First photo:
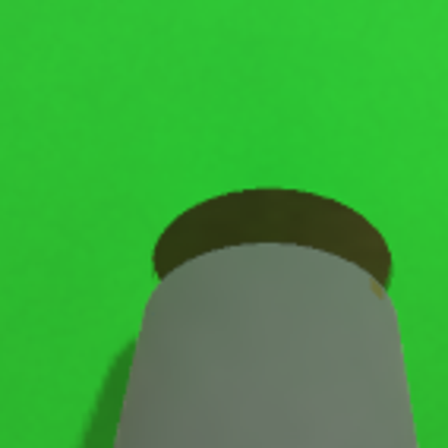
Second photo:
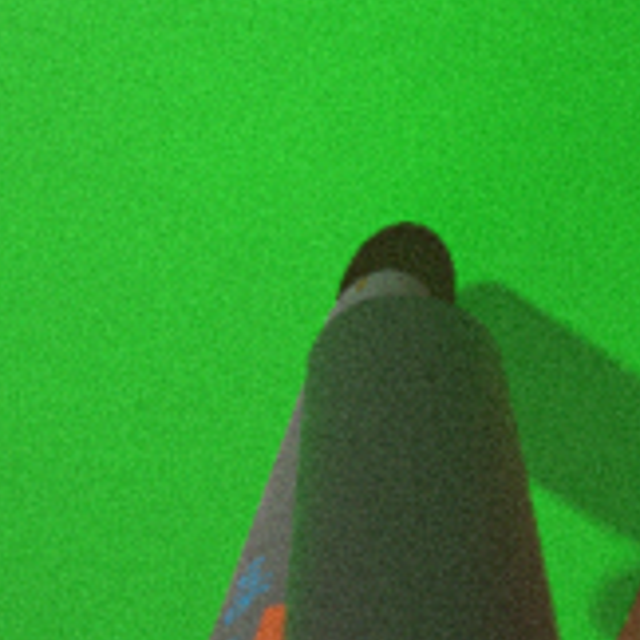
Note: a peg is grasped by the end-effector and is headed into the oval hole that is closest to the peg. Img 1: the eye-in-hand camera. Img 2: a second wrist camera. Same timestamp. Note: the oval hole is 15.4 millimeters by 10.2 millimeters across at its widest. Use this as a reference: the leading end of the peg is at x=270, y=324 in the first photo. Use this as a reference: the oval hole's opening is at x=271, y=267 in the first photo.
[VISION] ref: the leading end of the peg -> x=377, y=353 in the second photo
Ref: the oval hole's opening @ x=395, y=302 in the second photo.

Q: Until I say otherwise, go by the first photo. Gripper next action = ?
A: It's lined up and straight, so guide it straight in.
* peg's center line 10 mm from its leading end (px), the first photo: x=268, y=399
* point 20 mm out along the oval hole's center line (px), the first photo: x=269, y=401
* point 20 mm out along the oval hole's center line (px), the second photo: x=367, y=411
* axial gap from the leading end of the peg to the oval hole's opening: 10.4 mm
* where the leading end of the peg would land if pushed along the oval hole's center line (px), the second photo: x=391, y=301
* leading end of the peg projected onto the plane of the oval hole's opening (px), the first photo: x=271, y=262
